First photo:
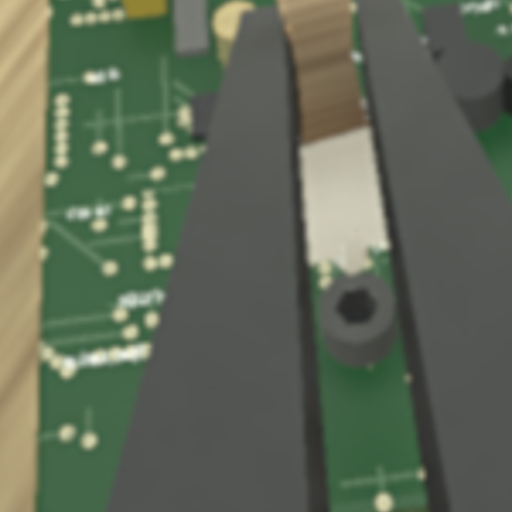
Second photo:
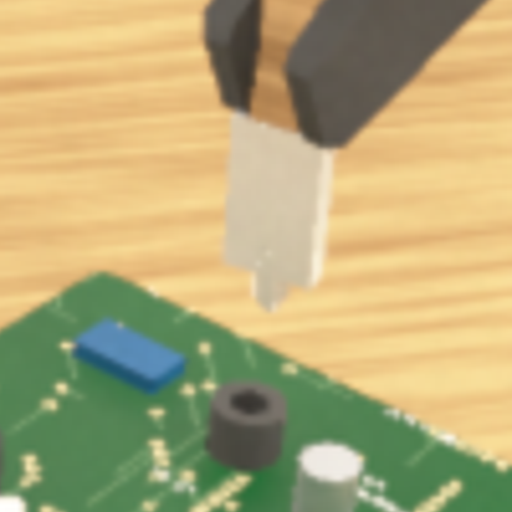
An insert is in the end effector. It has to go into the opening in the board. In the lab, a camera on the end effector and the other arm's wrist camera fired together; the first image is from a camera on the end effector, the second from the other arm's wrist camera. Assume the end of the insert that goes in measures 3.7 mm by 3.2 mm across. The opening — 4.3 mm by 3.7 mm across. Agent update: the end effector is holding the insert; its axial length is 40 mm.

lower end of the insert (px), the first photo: [352, 266]
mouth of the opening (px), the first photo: [356, 306]
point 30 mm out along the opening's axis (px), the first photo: [335, 145]
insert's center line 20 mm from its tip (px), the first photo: [333, 134]
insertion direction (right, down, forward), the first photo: [0.06, 0.67, 0.74]
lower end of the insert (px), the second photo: [269, 306]
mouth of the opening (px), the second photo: [249, 402]
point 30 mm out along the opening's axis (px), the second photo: [286, 135]
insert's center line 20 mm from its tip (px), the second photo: [283, 133]
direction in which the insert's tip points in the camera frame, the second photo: [-0.05, 0.75, 0.66]
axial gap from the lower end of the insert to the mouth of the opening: 11 mm
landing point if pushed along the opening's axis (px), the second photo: [256, 396]
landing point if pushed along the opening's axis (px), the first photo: [358, 318]
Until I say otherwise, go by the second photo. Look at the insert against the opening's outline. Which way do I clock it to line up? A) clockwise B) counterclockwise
A
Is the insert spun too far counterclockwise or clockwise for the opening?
Counterclockwise
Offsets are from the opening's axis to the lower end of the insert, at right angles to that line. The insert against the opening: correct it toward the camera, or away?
toward the camera
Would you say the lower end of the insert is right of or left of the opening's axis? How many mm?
right, 1 mm
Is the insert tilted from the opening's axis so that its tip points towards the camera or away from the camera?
away
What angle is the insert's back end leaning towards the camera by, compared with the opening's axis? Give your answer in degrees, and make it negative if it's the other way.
5.3
